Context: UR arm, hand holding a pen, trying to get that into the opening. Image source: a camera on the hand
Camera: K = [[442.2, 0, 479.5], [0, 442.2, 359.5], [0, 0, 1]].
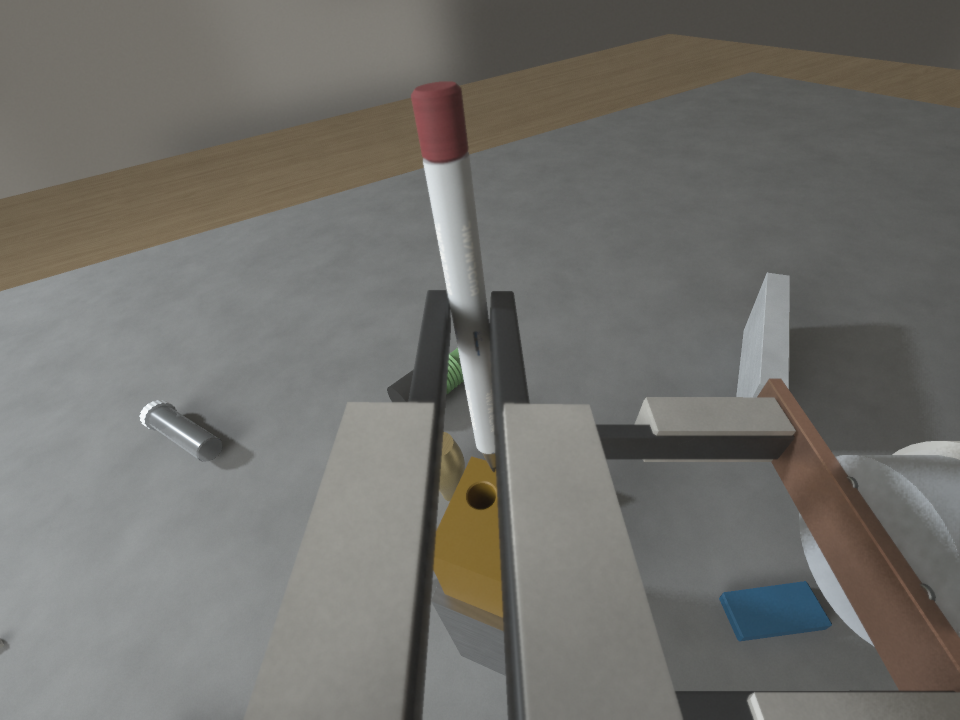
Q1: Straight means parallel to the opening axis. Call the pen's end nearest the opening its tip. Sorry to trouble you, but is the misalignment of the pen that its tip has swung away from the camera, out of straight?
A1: No
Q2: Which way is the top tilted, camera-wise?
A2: Away from the camera.
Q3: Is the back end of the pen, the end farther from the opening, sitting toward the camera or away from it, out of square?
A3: Away from it
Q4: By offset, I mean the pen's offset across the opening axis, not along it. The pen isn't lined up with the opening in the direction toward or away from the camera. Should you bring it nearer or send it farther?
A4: Nearer
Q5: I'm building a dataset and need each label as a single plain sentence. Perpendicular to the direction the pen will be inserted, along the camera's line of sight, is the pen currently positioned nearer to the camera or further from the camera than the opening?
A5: It is positioned further from the camera.
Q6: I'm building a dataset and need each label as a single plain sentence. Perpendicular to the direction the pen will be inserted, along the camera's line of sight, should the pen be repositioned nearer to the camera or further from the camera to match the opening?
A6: It should be repositioned nearer to the camera.
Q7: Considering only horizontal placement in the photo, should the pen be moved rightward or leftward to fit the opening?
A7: It should be moved leftward.
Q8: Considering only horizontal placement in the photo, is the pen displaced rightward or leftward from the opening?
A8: It's displaced rightward.
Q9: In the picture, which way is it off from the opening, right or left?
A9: right
